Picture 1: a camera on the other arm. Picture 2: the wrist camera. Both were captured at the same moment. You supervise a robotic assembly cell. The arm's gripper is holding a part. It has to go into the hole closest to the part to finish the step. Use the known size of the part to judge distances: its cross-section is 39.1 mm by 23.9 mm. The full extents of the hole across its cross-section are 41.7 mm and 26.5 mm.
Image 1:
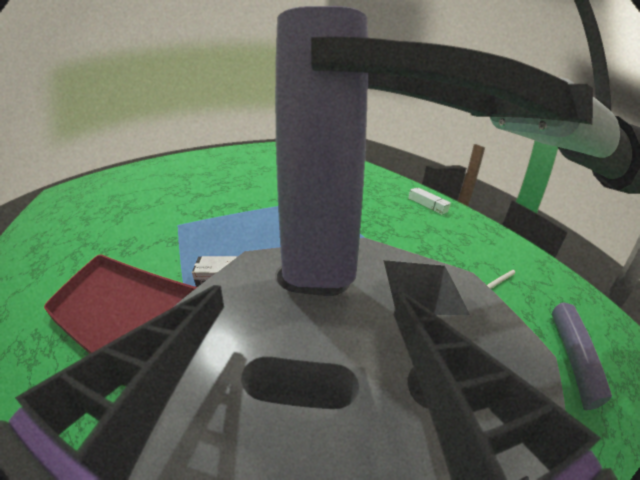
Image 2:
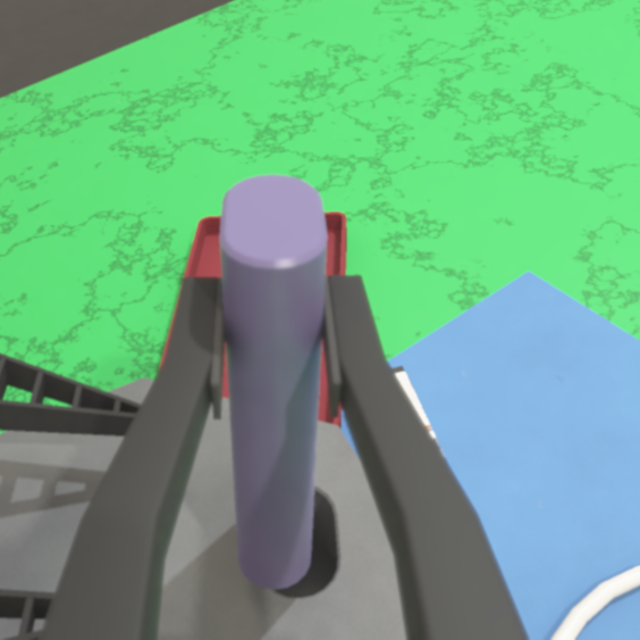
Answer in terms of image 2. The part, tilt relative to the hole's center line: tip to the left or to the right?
Left
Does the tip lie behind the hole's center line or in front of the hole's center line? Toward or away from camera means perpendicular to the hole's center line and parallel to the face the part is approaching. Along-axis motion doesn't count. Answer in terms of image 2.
In front
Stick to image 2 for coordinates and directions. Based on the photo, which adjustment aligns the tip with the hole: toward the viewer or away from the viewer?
Away
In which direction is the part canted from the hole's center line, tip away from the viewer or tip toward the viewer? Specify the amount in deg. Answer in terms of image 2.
4° toward
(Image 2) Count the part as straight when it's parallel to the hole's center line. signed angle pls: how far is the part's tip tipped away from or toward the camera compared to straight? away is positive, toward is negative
-4°
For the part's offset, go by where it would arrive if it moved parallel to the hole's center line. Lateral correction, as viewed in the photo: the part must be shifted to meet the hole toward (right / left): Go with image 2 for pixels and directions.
Right
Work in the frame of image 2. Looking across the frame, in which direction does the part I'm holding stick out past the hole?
To the left.
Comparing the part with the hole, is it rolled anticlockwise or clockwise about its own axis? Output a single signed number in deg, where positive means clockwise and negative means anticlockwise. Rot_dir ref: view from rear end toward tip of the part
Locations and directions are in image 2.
0
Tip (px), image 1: (319, 275)
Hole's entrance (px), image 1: (312, 277)
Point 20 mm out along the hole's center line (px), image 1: (315, 248)
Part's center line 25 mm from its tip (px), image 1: (319, 232)
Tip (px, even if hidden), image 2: (273, 537)
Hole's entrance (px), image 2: (297, 537)
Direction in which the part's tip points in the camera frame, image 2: [0.00, 0.78, 0.62]
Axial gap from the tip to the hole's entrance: 8 mm
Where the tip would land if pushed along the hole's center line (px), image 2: (276, 548)
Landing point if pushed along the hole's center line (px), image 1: (318, 286)
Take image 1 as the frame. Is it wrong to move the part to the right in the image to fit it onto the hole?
Yes
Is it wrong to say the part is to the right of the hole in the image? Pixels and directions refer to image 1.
No
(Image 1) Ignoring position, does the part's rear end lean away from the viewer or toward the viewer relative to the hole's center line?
Away
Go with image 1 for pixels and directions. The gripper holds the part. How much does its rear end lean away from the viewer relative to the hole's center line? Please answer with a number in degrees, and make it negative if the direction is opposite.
6
